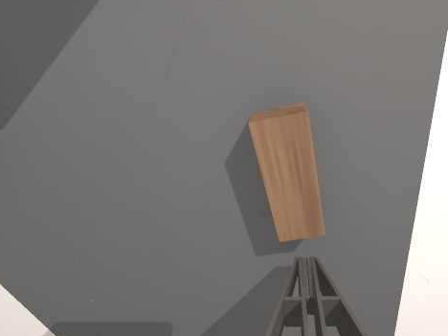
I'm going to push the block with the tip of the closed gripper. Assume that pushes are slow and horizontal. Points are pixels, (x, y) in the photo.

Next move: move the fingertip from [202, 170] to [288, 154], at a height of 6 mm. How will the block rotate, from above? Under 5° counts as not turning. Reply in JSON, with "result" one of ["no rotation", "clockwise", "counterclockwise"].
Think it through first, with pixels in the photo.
In the photo, it goes mostly right.
The center of mass is at [291, 178].
The push's line passes above the center of mass.
Pushing right, above the center of mass, turns it clockwise.
Answer: {"result": "clockwise"}
